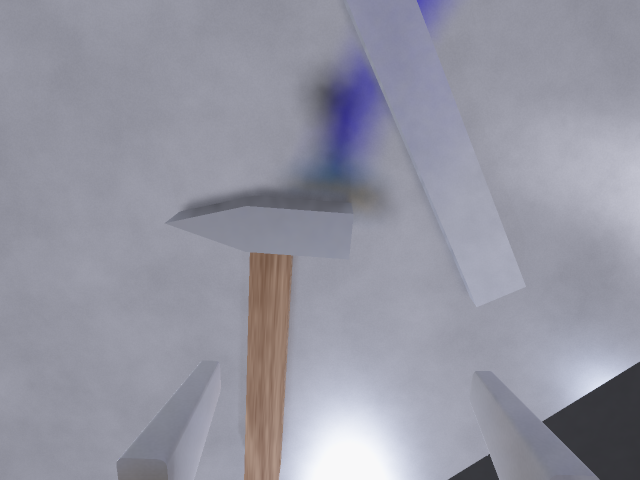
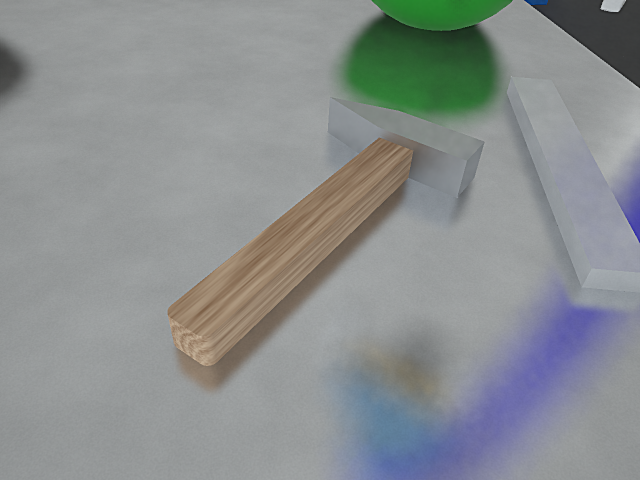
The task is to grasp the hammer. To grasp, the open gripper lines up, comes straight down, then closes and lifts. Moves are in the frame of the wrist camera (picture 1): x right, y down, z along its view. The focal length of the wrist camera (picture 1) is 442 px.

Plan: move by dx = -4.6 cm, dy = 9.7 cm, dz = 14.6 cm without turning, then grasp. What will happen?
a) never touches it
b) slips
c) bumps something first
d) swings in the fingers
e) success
d

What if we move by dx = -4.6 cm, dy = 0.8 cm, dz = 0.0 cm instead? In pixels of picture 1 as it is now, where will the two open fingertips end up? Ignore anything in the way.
[84, 399] and [334, 408]

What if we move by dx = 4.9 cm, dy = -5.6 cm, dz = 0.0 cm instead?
[364, 210] and [615, 220]

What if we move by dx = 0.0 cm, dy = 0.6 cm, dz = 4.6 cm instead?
[243, 357] and [435, 364]

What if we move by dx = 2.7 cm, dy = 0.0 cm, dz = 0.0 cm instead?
[298, 375] and [549, 385]

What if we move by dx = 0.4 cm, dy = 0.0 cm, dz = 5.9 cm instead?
[257, 337] and [437, 344]

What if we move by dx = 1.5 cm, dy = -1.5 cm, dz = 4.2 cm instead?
[277, 312] and [473, 319]

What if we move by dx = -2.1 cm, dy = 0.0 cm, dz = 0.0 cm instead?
[159, 375] and [410, 385]
